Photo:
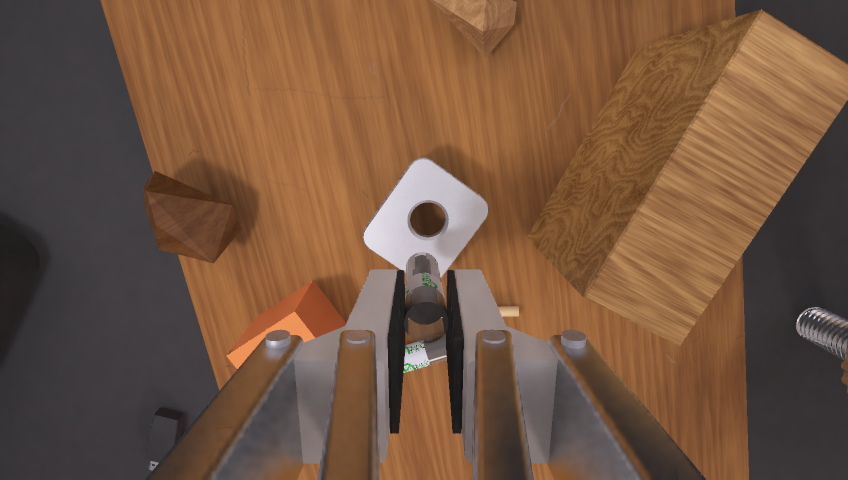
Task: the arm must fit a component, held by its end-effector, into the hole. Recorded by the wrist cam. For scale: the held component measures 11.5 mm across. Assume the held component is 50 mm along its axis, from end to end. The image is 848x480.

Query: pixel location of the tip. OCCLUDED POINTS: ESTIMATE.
(422, 267)
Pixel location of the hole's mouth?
(428, 220)
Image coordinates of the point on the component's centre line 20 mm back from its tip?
(423, 285)
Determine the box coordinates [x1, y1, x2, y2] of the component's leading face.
[407, 253, 436, 281]
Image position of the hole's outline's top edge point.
(428, 202)
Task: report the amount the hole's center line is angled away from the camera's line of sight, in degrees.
12
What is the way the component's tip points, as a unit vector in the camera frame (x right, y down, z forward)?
[-0.03, -0.24, 0.97]
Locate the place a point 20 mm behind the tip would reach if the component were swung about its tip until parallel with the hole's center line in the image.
(423, 285)
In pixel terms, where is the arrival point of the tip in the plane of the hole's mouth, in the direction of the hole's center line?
(420, 251)
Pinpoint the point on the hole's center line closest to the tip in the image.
(430, 233)
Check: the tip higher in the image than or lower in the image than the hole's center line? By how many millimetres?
12.2 mm lower
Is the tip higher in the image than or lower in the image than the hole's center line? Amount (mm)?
12.2 mm lower
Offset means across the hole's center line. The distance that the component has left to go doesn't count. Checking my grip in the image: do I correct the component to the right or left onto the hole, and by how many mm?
Right, 2.8 mm
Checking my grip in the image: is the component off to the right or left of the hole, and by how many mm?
Left, 2.8 mm
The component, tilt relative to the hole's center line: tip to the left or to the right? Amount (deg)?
0°
